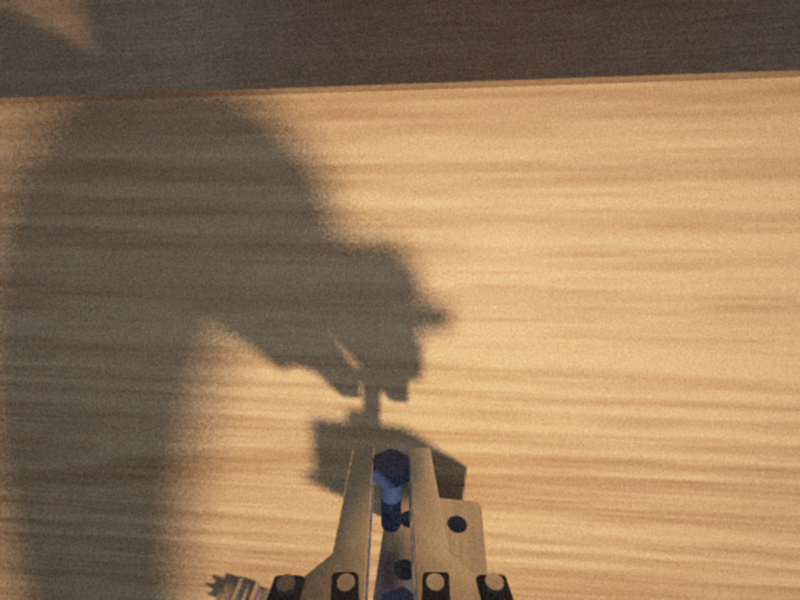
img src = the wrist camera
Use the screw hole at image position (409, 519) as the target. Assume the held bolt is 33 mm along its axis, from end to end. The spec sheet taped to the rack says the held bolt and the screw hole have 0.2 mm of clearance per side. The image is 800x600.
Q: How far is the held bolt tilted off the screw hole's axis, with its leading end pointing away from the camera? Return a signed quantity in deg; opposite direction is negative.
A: 3.0
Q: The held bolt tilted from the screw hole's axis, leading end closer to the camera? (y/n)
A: no
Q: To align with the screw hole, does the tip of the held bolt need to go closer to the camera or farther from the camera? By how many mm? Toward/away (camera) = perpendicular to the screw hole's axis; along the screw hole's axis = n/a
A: farther, 10.7 mm
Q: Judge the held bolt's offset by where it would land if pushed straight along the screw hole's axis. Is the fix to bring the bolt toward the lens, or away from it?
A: Away from the lens, 10.7 mm.
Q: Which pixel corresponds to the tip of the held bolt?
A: (391, 523)
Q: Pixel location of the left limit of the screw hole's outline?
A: (399, 518)
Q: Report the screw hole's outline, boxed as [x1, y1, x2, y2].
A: [399, 510, 419, 527]
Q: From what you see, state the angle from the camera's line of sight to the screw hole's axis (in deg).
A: 39.8 degrees
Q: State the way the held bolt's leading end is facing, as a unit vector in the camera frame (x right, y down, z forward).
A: [-0.01, 0.90, 0.44]
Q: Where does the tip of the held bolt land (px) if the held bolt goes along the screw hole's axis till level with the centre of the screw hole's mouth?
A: (390, 541)
